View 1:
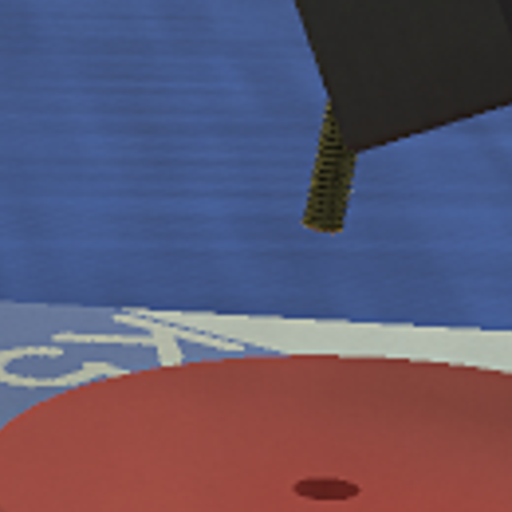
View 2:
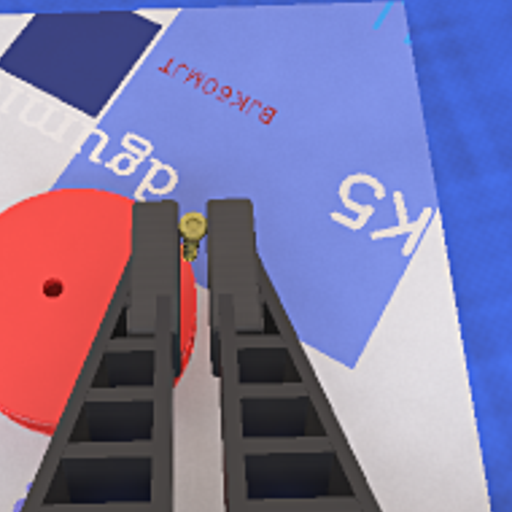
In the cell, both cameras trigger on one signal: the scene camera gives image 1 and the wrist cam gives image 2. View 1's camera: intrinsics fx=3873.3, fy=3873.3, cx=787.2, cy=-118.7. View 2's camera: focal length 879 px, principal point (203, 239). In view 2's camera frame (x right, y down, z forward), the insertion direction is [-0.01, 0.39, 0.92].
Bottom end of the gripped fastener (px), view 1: (322, 227)
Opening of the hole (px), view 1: (326, 489)
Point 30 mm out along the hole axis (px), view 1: (356, 15)
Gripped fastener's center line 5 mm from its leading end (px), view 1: (336, 156)
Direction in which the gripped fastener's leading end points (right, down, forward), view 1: [-0.21, 0.97, 0.13]
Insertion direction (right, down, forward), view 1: [-0.08, 0.98, 0.18]
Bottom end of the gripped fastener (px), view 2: (189, 254)
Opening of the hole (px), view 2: (53, 288)
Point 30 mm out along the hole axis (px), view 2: (26, 225)
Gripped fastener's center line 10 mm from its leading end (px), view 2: (191, 240)
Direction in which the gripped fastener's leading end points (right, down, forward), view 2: [-0.05, 0.27, 0.96]
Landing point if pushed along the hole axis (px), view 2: (189, 272)
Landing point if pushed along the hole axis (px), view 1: (313, 356)
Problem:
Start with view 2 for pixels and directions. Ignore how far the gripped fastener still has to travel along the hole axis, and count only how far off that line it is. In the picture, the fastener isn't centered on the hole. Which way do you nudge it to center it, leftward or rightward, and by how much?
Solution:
Leftward, 26.5 mm
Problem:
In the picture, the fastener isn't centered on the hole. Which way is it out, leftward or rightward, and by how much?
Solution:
Rightward, 26.5 mm
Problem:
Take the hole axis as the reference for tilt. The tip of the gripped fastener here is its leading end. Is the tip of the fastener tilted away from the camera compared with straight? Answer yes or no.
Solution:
yes
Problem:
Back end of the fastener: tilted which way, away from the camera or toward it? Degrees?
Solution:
Toward the camera, 8°
